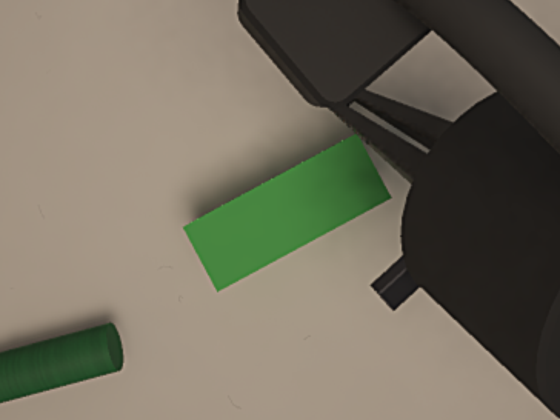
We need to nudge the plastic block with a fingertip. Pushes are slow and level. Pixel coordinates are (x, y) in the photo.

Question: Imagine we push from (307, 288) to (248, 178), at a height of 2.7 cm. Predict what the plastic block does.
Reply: It slides, and turns clockwise by about 35° (seen from above).
